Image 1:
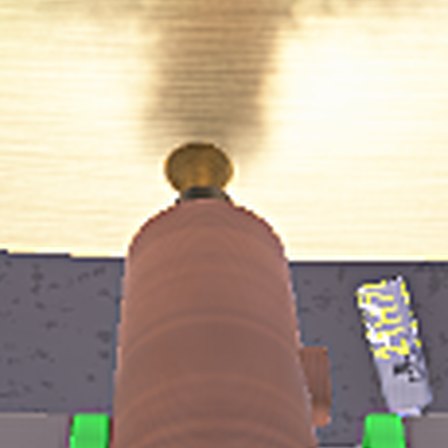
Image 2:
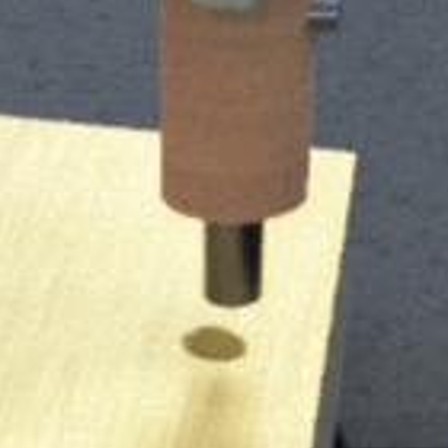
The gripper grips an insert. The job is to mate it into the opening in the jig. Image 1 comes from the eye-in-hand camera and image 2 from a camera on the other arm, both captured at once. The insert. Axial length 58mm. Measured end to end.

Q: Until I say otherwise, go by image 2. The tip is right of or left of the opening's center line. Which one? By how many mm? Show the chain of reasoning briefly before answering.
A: Tip at (232, 295), opening at (215, 343)
Gap along the axis ≈ 5.2 mm
Pushed straight in, it lands at (227, 341)
Its miss has a component of 11.5 px right
Scale that way ≈ 10.25 px/mm
Offset = 11.5 / 10.25 = 1.1 mm
Answer: 1.1 mm right
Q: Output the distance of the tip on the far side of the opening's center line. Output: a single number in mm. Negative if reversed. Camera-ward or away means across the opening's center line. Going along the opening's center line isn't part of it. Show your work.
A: Image 2: tip at (232, 295), opening at (215, 343)
Image 1: tip at (204, 210), opening at (198, 172)
Let g be the gap along the axis, d the offset away from image 2's camera, and s the offset to the right in image 2
s ≈ 1.1 mm
In image 2 it looks 4.8 mm out along the axis: 0.86 g + 0.51 d = 4.8
In image 1 it looks 0.7 mm across the axis (right is positive): 1.0 d + 0.1 s = 0.7
Solving: g = 5.2 mm, d = 0.6 mm
Answer: 0.6
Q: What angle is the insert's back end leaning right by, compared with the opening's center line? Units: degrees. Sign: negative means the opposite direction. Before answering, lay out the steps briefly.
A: Tip at (232, 295)
20 mm back along its center line: (235, 101)
If it were straight, that would be at (253, 106)
The difference has a component of 18.1 px left
At about 10.96 px/mm, that's 18.1 / 10.96 = 1.7 mm
Its back end leans asin(1.7 / 20) = 5° that way, so its tip points right
Answer: -5
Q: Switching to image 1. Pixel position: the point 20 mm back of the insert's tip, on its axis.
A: (208, 328)
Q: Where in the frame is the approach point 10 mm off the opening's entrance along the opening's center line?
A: (195, 229)
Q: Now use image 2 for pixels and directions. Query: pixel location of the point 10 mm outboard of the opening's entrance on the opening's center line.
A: (225, 254)
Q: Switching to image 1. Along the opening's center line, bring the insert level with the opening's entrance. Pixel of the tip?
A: (205, 181)
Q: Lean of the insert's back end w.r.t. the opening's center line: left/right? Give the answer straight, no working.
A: right
